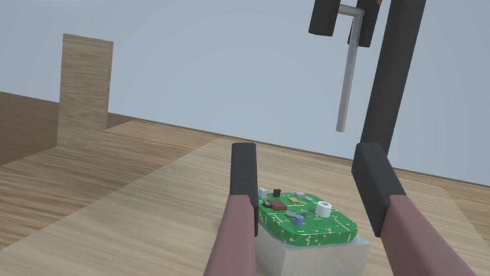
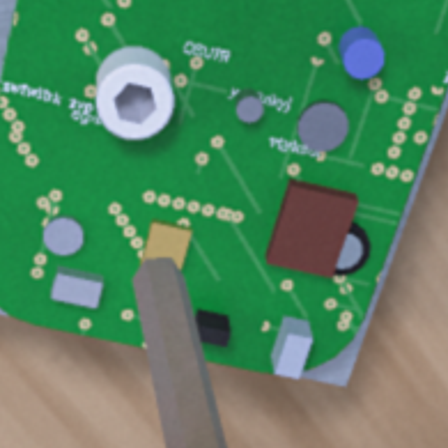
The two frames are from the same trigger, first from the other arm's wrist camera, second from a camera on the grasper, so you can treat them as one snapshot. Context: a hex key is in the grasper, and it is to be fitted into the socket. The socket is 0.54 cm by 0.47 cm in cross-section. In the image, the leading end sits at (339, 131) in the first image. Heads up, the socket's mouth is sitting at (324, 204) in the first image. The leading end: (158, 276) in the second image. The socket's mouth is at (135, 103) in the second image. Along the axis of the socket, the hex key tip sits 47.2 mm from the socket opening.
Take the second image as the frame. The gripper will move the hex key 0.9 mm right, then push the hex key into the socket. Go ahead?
Not yet. That move goes the wrong way. Tilt the hex key's rear end 4 deg left, pivoting on its leading end. Roll it 14 deg clockwise, as seen from its rear end. Move the hex key 0.9 mm left. Then push it straight in.
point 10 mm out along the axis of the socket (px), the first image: (327, 189)
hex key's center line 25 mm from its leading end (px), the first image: (346, 89)
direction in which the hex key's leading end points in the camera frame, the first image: [-0.10, 0.97, 0.24]
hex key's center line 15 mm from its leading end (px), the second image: (175, 354)
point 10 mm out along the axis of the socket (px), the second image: (137, 134)
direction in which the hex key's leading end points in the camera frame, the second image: [-0.09, -0.58, 0.81]
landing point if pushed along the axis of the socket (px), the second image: (142, 104)
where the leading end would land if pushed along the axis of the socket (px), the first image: (323, 204)
